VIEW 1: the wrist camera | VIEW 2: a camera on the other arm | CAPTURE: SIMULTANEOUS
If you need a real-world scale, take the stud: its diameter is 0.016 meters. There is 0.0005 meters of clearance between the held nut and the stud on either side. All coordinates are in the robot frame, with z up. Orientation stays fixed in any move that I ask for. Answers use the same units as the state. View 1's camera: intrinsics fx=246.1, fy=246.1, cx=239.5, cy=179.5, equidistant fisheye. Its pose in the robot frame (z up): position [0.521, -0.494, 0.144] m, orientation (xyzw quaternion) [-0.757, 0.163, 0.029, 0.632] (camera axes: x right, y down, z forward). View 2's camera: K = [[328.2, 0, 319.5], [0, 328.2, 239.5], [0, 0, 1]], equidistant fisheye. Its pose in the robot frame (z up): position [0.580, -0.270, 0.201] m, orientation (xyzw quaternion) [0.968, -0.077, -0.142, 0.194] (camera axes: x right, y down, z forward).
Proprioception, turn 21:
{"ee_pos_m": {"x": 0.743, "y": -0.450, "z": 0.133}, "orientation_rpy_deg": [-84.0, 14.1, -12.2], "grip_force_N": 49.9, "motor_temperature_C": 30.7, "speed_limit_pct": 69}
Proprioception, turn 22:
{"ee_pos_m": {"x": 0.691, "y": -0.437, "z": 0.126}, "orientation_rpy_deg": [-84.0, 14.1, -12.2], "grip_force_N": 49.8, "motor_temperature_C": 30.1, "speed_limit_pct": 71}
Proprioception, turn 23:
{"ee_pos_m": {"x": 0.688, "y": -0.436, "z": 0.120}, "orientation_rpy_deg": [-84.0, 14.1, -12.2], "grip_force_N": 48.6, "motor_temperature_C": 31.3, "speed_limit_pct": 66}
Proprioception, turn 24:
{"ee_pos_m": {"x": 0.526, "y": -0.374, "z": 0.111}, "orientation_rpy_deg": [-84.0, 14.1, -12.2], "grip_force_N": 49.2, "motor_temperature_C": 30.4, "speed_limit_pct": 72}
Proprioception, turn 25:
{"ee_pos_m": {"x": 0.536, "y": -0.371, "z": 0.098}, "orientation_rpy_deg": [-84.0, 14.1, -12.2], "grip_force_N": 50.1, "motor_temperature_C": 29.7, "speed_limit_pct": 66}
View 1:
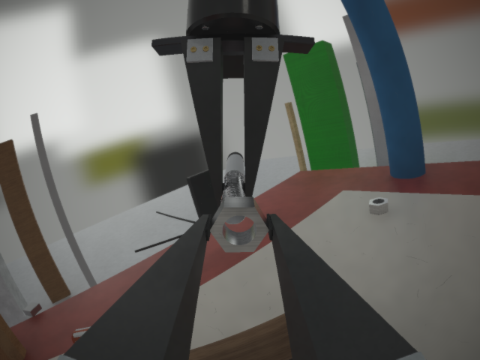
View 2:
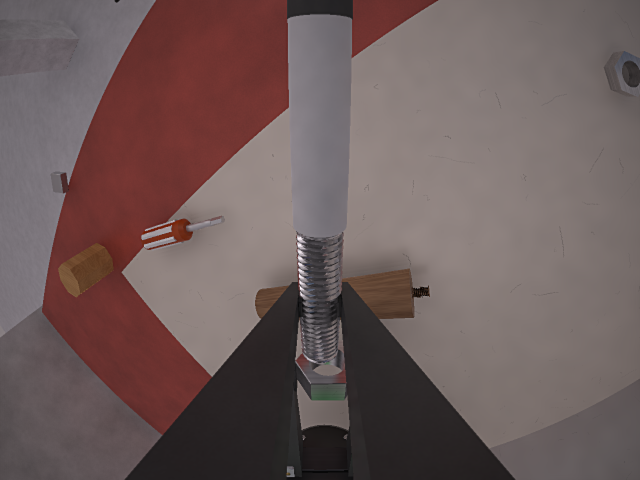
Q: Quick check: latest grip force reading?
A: 50.1 N

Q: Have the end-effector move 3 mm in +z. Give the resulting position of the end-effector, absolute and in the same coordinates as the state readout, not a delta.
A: {"x": 0.536, "y": -0.371, "z": 0.101}
